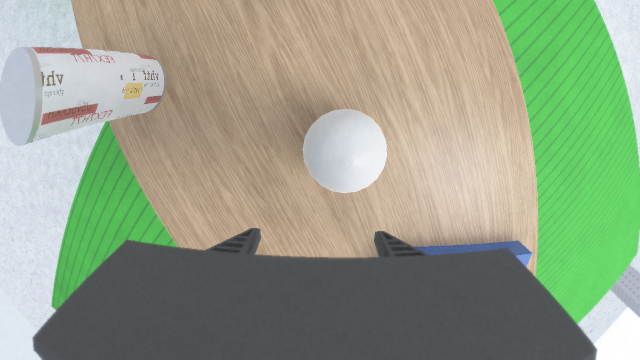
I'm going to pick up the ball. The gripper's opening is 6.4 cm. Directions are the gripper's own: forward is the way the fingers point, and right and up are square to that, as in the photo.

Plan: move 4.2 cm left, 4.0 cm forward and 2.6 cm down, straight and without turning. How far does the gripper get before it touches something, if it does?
All the way

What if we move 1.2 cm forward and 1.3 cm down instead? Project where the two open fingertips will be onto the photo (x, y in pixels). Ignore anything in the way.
(266, 242) and (368, 244)

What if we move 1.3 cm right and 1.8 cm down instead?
(285, 260) and (391, 261)
